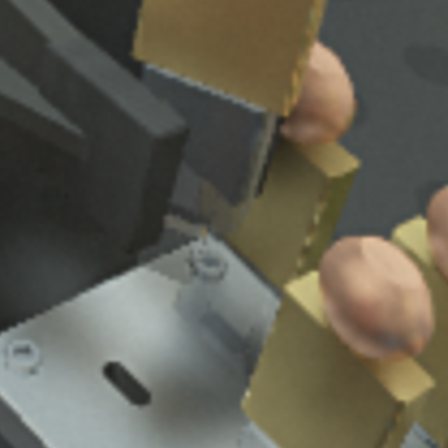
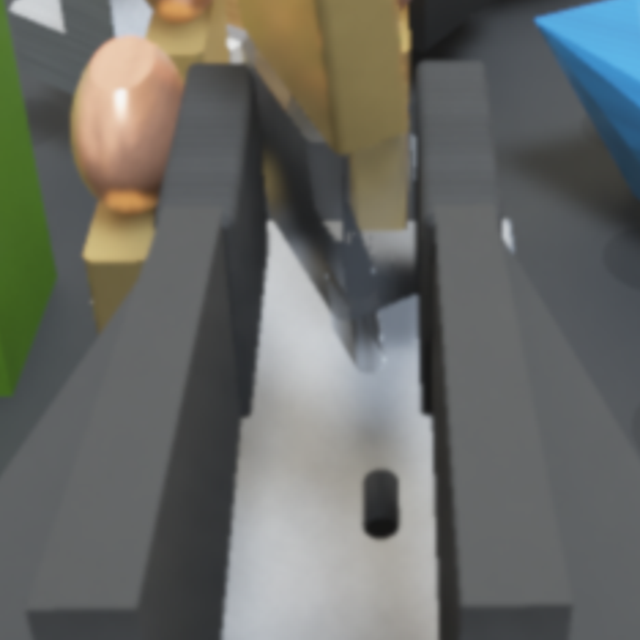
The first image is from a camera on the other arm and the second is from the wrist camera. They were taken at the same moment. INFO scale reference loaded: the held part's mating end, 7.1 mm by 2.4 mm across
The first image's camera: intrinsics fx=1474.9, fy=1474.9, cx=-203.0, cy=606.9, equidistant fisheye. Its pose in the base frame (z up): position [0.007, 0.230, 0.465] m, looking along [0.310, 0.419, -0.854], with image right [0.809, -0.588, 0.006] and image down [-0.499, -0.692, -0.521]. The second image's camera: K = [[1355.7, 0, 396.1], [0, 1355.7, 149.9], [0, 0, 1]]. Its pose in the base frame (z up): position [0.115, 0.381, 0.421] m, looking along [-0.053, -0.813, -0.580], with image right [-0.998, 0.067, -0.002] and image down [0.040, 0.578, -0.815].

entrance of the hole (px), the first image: (126, 383)
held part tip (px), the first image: (165, 270)
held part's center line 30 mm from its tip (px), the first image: (220, 54)
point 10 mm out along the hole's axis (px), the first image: (141, 330)
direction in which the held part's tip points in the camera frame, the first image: [-0.03, 0.60, 0.80]
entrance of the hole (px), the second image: (380, 503)
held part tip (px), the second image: (358, 344)
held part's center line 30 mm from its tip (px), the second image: (316, 40)
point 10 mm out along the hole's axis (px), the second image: (379, 425)
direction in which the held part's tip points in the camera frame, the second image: [0.08, 0.77, 0.63]
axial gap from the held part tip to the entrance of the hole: 19.6 mm
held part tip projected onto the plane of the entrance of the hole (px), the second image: (362, 505)
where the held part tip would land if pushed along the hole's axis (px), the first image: (135, 377)

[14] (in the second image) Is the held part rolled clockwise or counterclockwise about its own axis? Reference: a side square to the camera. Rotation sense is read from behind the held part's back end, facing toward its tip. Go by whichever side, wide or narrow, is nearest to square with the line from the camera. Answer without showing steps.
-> counterclockwise

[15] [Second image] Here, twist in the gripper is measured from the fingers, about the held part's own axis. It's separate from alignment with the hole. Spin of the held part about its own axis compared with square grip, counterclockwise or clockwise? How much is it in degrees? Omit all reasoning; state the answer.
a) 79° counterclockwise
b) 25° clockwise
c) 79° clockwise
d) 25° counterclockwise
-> d

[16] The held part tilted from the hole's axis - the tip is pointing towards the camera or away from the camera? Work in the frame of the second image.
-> away

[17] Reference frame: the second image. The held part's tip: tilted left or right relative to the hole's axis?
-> right

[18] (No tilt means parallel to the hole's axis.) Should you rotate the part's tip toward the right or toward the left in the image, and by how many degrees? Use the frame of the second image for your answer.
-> Toward the left, 4°

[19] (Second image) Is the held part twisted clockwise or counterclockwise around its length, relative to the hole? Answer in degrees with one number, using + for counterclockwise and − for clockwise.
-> 25

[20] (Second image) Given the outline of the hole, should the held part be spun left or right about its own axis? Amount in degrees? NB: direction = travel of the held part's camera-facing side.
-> left, 25°
